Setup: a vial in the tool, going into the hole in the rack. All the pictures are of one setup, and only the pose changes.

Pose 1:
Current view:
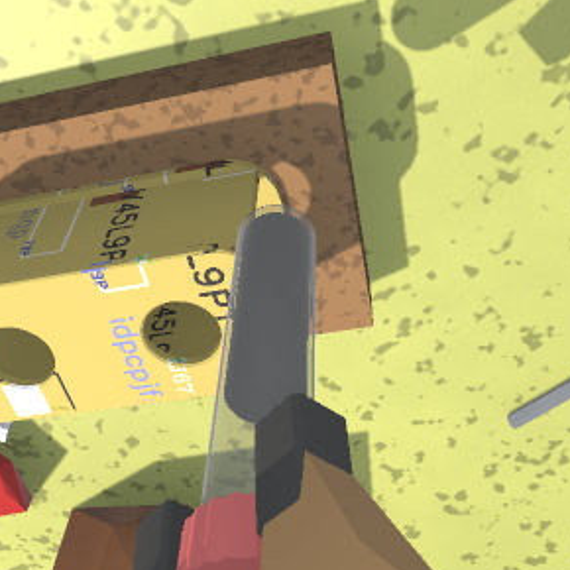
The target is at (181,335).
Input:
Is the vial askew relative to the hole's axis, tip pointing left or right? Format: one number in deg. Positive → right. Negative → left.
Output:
0

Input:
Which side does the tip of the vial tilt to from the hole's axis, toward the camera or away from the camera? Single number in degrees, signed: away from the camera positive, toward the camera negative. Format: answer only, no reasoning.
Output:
0

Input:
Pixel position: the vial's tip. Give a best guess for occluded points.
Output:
(276,236)

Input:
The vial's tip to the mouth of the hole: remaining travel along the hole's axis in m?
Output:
0.000 m

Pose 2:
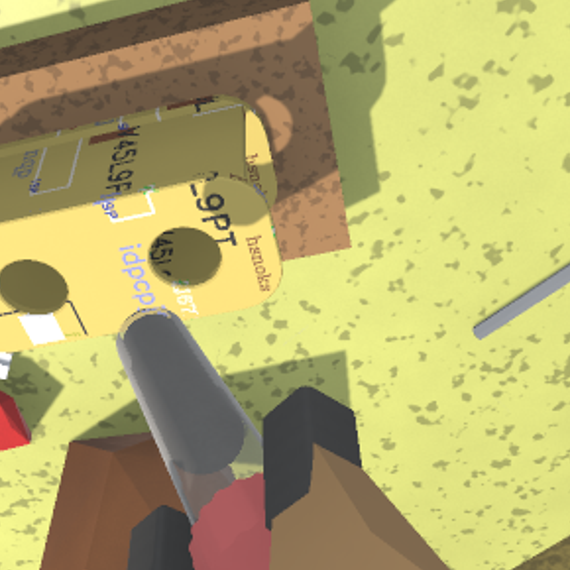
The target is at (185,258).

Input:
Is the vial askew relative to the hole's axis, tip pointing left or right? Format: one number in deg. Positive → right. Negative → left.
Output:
-14

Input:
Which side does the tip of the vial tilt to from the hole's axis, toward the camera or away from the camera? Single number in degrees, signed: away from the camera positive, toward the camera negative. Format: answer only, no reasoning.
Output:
+23

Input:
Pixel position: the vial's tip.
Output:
(151,339)

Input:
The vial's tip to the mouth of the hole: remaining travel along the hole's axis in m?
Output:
0.029 m

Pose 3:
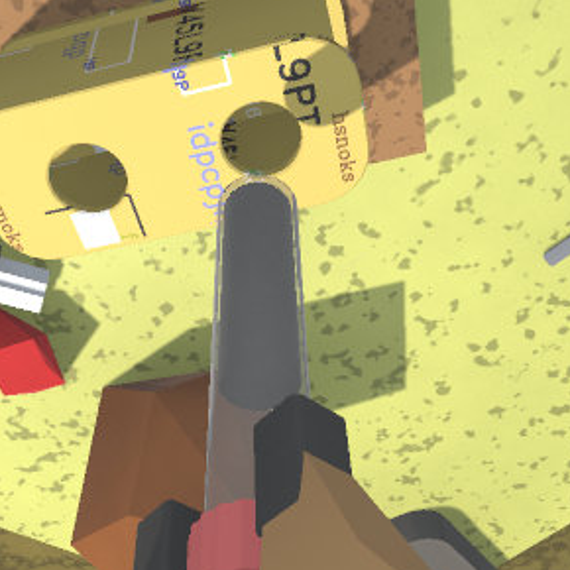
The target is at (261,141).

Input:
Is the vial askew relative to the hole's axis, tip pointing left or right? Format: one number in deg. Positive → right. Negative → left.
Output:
+1

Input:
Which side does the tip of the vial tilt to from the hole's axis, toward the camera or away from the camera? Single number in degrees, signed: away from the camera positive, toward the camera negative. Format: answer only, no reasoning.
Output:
-2

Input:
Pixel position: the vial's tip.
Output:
(257,205)

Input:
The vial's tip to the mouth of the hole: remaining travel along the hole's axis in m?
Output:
0.024 m

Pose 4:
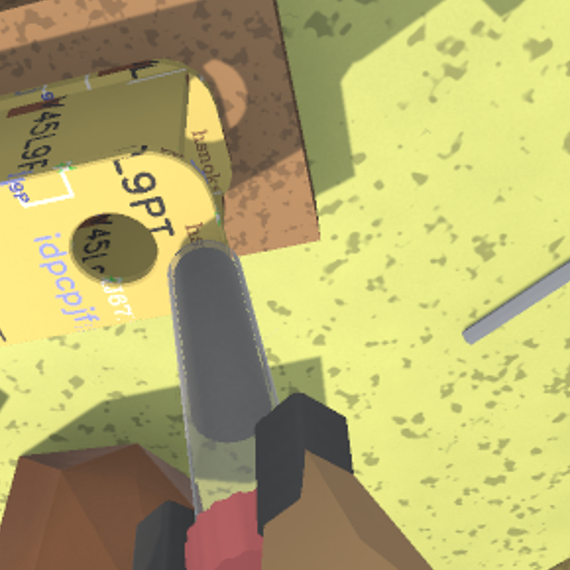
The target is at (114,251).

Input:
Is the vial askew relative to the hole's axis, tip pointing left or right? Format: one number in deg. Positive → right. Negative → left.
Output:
-6

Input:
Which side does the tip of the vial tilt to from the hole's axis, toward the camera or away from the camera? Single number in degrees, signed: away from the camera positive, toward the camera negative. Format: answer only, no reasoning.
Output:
+10

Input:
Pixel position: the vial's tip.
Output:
(204,271)

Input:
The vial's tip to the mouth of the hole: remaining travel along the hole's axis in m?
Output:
0.002 m

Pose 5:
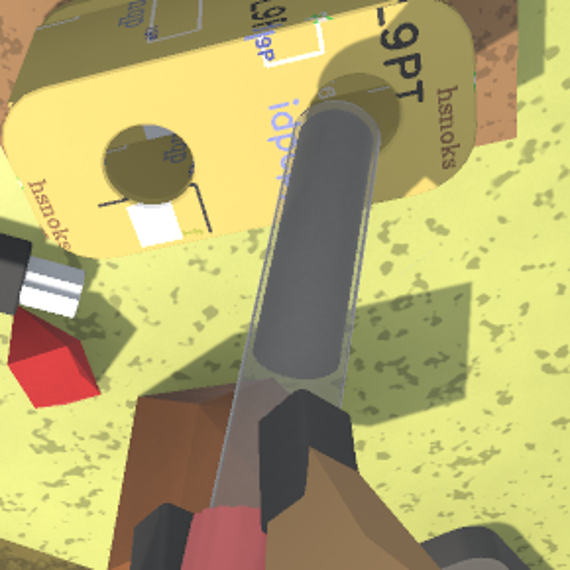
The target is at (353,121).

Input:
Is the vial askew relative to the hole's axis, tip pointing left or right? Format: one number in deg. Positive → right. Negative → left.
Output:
+15

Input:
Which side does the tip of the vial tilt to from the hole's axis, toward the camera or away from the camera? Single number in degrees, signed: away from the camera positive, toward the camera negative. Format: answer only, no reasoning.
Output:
-11

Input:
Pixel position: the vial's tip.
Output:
(337,132)

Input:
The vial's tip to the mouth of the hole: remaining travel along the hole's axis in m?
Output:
0.009 m

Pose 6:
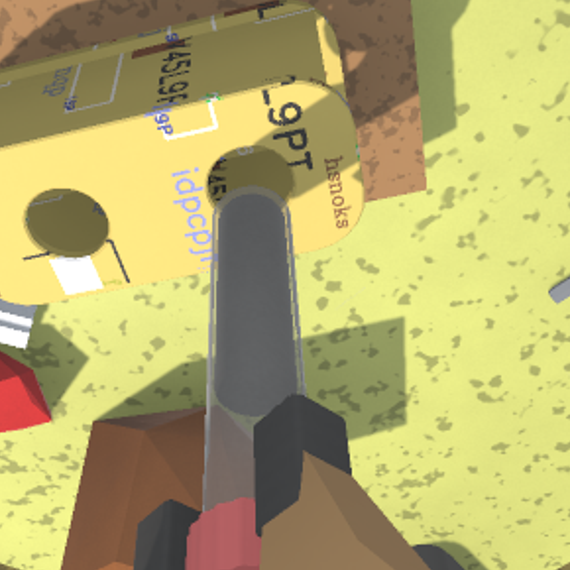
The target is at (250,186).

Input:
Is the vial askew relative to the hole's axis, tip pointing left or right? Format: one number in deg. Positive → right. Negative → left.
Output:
0

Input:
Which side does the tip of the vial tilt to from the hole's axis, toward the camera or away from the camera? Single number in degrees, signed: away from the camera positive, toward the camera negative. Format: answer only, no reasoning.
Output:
0

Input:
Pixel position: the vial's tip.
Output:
(251,217)

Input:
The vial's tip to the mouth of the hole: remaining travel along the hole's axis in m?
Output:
0.010 m

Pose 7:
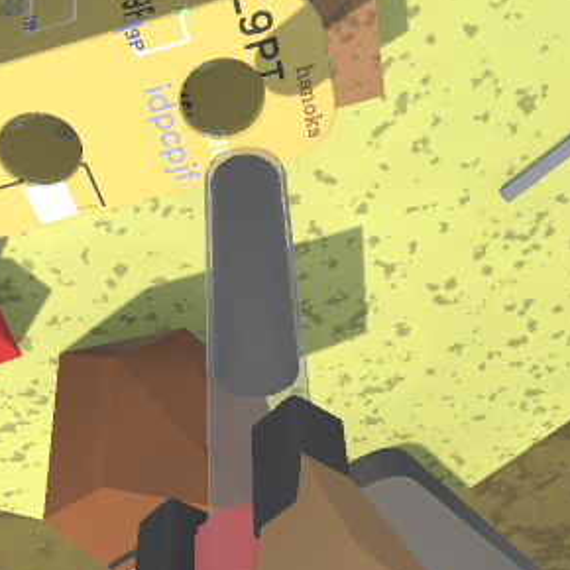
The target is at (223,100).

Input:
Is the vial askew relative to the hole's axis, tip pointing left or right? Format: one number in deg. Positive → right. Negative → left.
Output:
+5

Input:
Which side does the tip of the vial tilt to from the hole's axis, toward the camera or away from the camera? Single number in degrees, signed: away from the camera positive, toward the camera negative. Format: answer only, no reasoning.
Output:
-1

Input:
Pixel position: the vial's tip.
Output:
(245,177)

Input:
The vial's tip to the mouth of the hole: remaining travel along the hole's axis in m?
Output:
0.022 m

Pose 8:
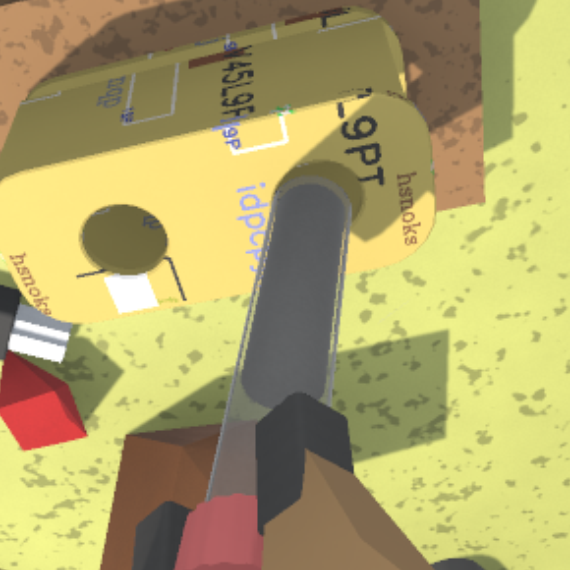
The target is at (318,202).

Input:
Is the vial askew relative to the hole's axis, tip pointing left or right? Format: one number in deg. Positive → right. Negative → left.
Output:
+9

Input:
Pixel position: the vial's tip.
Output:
(311,207)

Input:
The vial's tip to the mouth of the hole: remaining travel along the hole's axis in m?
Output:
0.004 m
